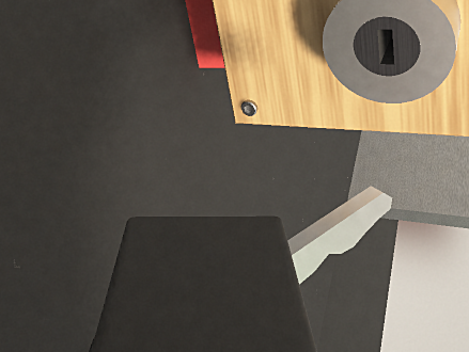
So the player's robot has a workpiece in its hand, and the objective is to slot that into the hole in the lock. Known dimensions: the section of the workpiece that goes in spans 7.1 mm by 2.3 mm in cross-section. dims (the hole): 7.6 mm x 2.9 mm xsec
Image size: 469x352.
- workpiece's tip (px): (385, 200)
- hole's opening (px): (386, 47)
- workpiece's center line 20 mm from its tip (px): (303, 257)
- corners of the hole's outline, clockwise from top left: (377, 29), (392, 29), (394, 64), (380, 64)
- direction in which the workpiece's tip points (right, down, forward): [0.76, -0.27, 0.59]
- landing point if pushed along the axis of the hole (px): (411, 102)
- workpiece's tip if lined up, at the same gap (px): (350, 131)
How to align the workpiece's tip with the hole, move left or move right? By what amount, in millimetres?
left, 8.2 mm
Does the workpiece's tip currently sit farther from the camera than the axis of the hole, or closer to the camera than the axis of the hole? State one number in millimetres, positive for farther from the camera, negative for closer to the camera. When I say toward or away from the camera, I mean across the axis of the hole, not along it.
10.4
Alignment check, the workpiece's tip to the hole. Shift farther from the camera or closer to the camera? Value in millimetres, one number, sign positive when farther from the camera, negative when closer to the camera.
-10.4
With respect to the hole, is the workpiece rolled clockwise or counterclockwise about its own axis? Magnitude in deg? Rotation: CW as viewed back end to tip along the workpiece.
clockwise, 10 degrees
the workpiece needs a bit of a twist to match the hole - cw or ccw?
ccw
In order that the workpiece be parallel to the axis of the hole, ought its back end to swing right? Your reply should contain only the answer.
yes
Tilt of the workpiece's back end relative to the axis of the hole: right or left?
left
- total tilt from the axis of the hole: 25 degrees
